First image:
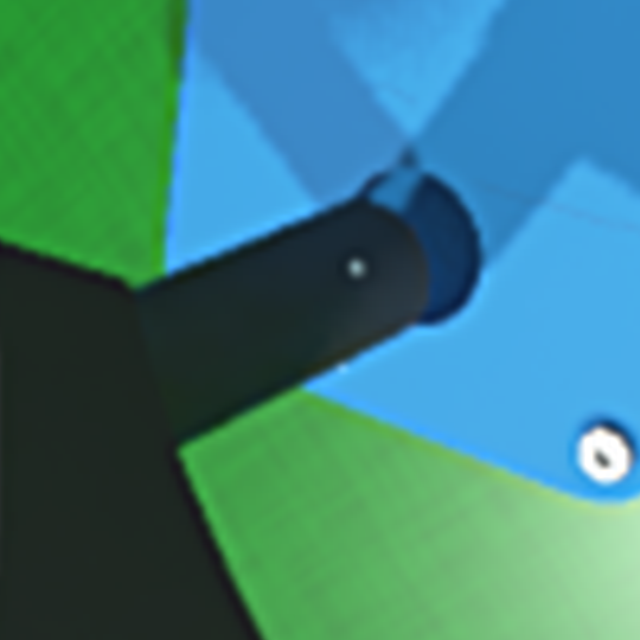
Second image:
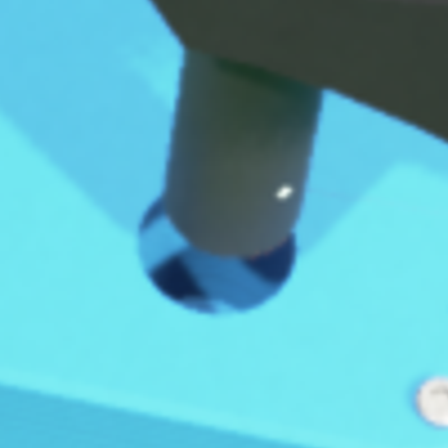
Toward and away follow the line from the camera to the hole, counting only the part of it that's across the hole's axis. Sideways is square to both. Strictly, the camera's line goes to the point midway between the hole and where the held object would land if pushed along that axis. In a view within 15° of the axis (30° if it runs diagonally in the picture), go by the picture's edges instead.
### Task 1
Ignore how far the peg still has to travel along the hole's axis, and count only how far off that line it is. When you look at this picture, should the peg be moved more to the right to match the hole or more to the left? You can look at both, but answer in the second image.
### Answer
left
